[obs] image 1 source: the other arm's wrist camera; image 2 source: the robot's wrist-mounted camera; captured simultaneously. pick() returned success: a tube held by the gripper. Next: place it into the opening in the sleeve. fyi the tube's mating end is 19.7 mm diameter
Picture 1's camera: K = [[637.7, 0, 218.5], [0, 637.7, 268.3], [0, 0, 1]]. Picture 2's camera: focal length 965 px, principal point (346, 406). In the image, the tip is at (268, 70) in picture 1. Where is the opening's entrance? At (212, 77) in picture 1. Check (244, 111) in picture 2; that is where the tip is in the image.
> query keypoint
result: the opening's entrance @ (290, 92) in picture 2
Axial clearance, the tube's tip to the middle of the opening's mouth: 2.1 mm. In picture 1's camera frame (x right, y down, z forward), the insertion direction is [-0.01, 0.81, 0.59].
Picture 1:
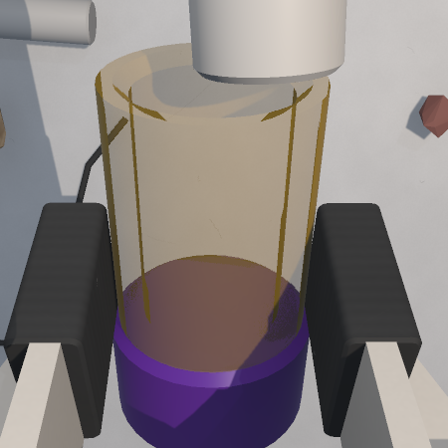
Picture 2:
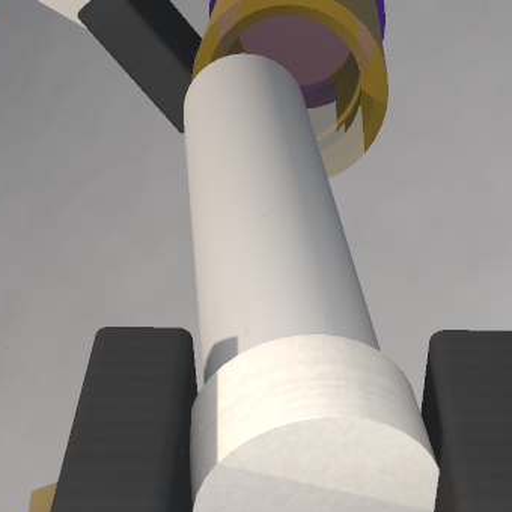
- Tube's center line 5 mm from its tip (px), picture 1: (267, 30)
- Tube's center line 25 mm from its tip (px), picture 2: (258, 184)
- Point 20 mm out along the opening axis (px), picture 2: (286, 138)
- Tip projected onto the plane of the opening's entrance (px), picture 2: (245, 107)
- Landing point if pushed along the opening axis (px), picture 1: (267, 86)
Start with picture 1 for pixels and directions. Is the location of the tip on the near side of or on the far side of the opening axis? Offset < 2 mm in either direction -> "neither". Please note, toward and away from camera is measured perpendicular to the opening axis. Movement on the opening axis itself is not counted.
Near side
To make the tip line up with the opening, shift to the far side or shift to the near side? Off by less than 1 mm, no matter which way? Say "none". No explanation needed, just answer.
Far side
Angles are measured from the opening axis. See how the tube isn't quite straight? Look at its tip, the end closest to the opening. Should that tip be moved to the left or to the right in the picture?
Left
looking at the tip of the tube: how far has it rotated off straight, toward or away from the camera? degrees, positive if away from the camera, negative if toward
-9°
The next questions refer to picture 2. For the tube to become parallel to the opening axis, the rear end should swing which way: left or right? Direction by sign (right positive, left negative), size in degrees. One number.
-9
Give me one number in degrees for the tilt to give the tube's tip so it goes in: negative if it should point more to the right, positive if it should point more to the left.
-9°
